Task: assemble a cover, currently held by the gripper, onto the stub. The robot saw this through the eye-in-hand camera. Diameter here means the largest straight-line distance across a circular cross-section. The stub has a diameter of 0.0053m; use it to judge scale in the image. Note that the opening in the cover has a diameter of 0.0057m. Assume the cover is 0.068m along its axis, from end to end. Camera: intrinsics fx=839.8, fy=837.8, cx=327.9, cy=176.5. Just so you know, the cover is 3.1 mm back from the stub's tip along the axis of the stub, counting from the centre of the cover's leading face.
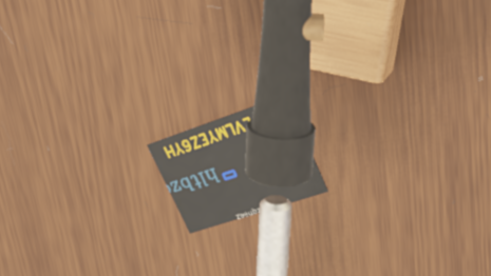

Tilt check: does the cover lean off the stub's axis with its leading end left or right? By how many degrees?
0 degrees

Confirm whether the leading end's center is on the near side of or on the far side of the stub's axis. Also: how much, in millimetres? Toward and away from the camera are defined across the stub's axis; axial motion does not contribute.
3.9 mm to the far side

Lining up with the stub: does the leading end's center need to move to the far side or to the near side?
Near side

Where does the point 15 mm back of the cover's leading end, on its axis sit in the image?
(283, 87)

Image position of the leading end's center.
(278, 173)

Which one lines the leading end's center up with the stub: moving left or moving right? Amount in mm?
0.1 mm left

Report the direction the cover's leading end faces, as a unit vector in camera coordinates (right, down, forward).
[-0.07, 0.90, 0.43]

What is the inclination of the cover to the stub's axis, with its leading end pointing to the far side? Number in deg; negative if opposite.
1

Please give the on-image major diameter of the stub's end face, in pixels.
22

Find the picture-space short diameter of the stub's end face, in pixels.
10

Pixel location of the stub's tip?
(276, 200)

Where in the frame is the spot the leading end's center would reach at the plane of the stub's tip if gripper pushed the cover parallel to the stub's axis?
(277, 190)

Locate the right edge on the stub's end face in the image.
(287, 200)
